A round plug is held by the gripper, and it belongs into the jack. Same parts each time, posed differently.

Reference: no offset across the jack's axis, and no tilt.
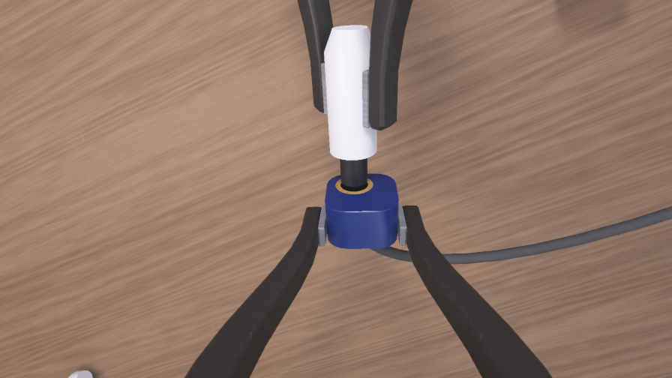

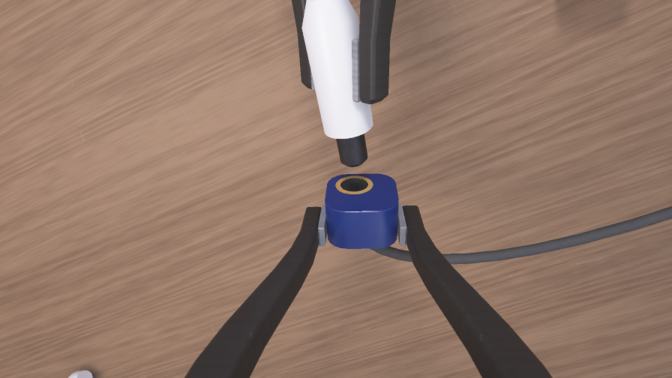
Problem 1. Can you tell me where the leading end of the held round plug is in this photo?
(354, 162)
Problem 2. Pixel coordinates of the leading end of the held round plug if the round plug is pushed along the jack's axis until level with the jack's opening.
(355, 186)
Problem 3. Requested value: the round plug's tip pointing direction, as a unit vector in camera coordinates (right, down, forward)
[0.18, 0.82, 0.54]
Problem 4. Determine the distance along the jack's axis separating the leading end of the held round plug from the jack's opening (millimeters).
10.4

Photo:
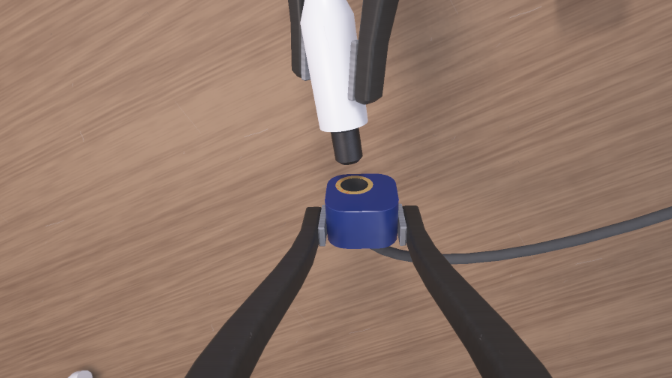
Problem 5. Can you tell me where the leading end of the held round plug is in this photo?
(349, 161)
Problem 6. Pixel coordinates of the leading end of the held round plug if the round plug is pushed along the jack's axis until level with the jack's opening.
(350, 186)
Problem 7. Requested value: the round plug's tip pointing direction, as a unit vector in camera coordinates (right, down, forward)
[0.16, 0.90, 0.41]
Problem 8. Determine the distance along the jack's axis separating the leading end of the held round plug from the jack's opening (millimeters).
10.7

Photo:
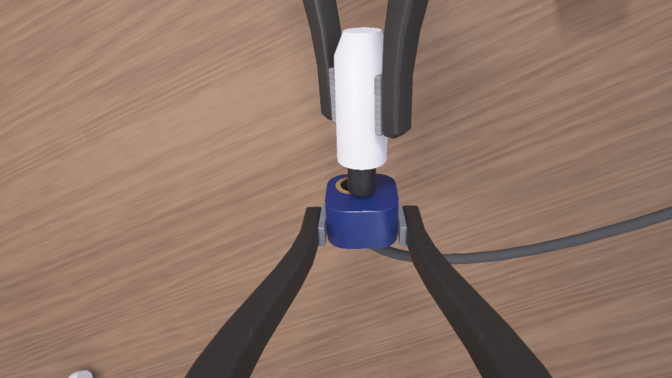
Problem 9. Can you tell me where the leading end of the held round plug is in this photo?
(361, 192)
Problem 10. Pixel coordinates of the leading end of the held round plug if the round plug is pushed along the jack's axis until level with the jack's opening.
(361, 193)
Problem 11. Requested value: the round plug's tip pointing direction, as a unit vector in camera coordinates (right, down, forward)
[0.03, 0.86, 0.51]
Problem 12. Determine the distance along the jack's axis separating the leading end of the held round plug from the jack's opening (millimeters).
0.6

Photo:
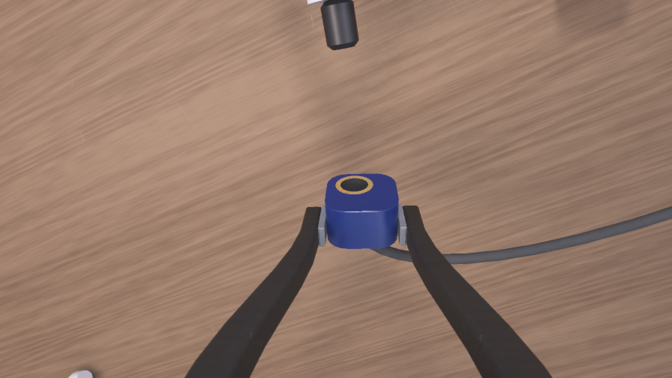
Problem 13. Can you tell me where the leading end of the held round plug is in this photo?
(343, 48)
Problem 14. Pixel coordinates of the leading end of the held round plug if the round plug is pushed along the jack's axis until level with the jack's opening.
(348, 187)
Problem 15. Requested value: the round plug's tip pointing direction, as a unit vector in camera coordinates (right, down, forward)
[0.18, 0.90, 0.39]
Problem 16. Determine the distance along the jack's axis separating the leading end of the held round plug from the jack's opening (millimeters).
50.4

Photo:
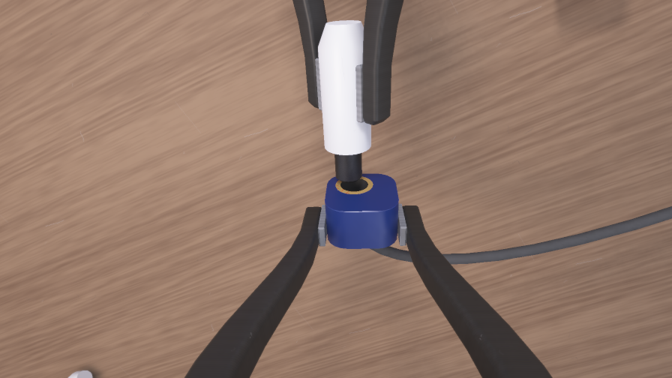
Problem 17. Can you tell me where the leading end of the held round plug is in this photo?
(348, 178)
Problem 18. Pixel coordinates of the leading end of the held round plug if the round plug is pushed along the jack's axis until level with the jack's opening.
(349, 183)
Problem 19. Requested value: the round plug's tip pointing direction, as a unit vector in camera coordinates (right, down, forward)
[0.05, 0.87, 0.50]
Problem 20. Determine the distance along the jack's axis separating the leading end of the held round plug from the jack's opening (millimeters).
1.9

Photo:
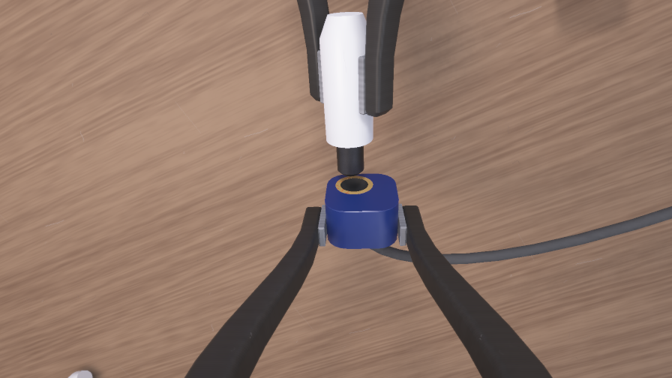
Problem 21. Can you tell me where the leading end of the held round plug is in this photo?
(350, 172)
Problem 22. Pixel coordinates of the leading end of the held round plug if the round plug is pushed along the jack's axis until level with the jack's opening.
(351, 181)
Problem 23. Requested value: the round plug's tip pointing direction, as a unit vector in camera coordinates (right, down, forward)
[0.05, 0.86, 0.51]
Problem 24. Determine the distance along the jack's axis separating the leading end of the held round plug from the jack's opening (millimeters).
4.2

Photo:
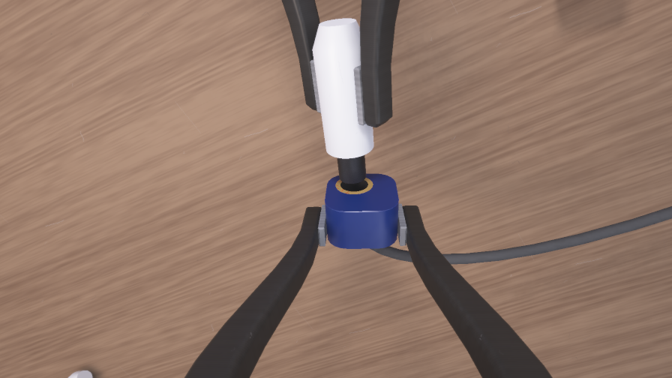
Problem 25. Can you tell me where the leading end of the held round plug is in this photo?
(353, 179)
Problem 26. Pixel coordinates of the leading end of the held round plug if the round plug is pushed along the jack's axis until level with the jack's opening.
(353, 186)
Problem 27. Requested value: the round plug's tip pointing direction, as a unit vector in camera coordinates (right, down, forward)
[0.11, 0.83, 0.55]
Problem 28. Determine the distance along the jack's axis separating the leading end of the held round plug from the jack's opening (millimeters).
2.9
